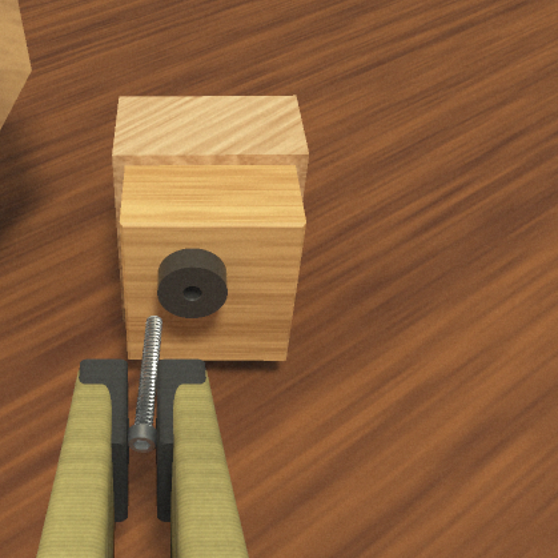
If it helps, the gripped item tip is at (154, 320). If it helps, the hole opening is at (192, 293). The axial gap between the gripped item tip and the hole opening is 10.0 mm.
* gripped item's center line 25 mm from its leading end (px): (142, 441)
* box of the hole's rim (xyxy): [183, 287, 201, 299]
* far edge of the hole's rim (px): (192, 300)
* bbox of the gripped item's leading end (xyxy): [146, 314, 162, 326]
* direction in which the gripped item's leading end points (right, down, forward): [0.09, -0.70, 0.71]
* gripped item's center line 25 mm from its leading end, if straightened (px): (150, 439)
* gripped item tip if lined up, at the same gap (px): (192, 332)
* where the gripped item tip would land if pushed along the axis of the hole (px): (156, 282)

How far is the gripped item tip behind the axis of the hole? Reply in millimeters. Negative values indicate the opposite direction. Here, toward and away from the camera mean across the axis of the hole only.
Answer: -3

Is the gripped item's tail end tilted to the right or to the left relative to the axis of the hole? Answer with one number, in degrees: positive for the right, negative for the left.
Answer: -3

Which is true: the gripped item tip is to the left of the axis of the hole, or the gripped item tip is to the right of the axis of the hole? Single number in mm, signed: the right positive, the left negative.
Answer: -7

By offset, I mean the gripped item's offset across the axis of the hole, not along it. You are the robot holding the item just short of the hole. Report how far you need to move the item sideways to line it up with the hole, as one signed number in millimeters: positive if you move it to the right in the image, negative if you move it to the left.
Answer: +7 mm

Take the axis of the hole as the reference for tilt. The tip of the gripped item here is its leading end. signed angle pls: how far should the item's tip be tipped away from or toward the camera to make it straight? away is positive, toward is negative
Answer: +2°

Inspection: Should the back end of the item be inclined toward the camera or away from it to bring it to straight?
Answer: The back end should be inclined 2° toward the camera.
